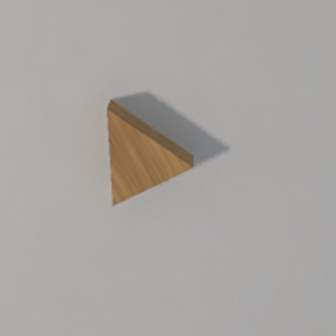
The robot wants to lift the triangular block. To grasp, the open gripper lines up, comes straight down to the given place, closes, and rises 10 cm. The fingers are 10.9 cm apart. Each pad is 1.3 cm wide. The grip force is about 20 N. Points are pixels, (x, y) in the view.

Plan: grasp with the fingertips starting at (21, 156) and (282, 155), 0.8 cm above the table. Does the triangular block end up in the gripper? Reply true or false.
true
